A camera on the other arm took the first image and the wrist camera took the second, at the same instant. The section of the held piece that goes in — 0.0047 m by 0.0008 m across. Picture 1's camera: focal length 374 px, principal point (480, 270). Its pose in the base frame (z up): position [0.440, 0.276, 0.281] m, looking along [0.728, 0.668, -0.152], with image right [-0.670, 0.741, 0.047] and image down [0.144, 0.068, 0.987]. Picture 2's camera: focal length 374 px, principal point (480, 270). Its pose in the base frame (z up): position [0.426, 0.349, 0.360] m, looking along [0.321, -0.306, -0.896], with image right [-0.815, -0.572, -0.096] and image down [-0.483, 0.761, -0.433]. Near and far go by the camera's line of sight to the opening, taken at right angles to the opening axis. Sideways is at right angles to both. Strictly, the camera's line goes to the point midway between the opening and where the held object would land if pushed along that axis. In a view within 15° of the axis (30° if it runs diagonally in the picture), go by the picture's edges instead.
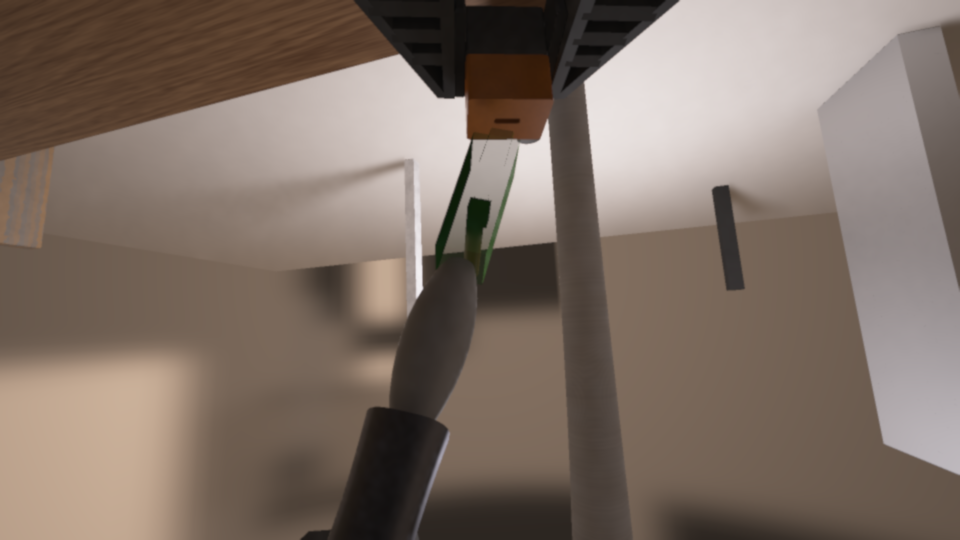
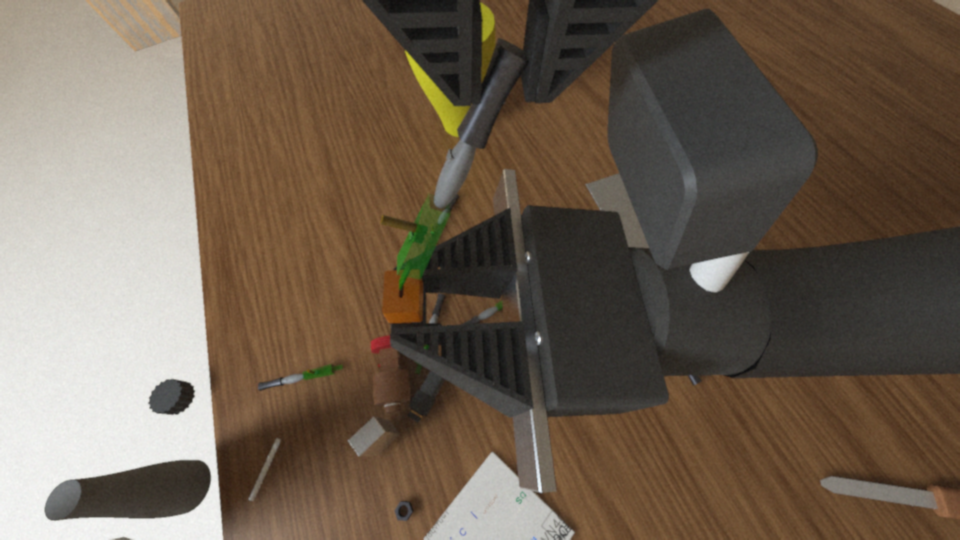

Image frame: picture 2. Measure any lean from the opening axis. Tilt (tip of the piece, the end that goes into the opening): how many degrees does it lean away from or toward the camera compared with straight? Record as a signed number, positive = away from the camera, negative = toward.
-5°
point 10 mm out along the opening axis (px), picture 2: (396, 278)
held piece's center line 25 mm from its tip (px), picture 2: (423, 236)
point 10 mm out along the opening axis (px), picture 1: (510, 164)
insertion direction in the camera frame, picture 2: [-0.02, 0.45, 0.89]

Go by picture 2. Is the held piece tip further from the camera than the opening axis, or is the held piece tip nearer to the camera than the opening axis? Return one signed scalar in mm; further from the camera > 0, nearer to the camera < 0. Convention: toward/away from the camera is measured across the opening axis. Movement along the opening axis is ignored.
1.1

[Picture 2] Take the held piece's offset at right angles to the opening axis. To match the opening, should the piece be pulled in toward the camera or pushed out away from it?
Pulled in
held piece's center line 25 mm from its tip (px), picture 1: (478, 205)
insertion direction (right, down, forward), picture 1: [-0.04, -0.96, 0.26]
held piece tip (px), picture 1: (502, 131)
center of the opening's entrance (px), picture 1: (507, 121)
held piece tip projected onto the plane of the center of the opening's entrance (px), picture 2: (401, 287)

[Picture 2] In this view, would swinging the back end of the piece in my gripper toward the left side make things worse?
No

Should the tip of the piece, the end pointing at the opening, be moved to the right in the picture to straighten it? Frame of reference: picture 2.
Yes
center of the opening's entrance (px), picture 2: (401, 290)
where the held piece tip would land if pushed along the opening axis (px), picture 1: (501, 121)
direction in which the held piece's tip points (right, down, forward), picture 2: [-0.43, 0.64, 0.64]
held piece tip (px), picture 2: (400, 285)
